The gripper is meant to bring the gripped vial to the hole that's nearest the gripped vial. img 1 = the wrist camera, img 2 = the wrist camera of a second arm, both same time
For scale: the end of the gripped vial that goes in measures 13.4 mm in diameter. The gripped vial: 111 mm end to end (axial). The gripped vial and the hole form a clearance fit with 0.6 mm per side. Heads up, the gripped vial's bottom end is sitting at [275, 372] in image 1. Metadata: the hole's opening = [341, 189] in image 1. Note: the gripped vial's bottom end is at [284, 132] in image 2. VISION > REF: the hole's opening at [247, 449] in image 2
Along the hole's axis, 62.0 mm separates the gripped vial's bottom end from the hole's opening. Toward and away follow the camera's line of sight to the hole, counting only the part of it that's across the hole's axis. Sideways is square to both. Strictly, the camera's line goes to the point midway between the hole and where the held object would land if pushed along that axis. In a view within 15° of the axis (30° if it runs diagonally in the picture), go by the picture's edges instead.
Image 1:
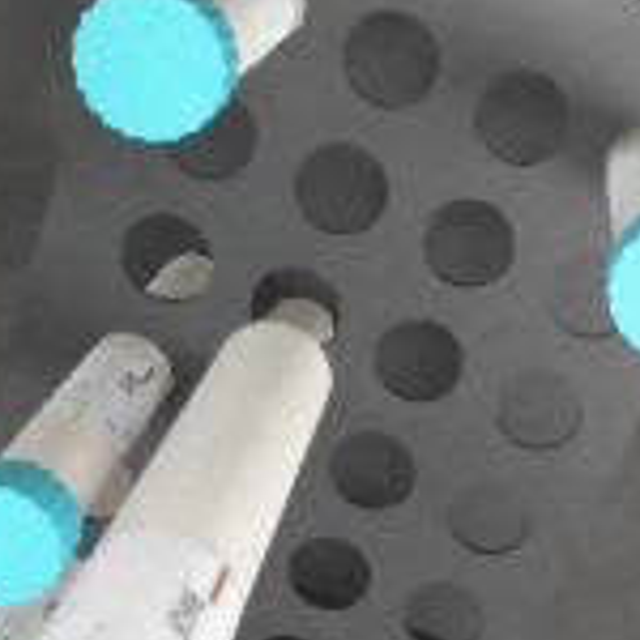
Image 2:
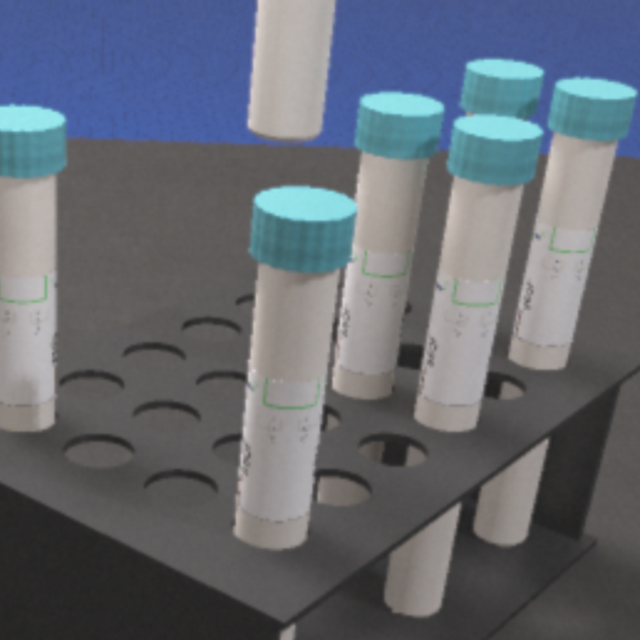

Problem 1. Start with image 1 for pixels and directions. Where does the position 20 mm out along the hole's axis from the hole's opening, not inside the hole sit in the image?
[322, 222]

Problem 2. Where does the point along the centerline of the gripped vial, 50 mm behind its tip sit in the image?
[174, 570]

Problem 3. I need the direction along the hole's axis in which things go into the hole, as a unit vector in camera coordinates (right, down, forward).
[0.00, -0.41, 0.91]

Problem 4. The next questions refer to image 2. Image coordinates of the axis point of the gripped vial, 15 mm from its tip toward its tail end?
[292, 47]

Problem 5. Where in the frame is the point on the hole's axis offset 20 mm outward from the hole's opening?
[256, 359]

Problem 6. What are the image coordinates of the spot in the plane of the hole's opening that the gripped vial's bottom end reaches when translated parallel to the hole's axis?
[255, 434]

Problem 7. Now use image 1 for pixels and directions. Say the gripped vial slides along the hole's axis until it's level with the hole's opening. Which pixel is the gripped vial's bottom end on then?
[344, 235]

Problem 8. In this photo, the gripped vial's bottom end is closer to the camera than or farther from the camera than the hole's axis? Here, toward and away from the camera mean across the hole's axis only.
Farther

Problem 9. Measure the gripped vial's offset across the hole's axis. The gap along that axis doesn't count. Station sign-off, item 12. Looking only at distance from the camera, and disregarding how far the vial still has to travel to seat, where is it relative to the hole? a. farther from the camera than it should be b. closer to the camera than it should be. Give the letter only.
a

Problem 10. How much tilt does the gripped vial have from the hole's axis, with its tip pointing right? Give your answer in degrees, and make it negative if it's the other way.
0.0

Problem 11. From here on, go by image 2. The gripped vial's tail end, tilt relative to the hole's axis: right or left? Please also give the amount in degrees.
0.0°

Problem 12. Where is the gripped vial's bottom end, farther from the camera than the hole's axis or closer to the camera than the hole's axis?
Farther

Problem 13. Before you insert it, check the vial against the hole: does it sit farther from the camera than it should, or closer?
Farther
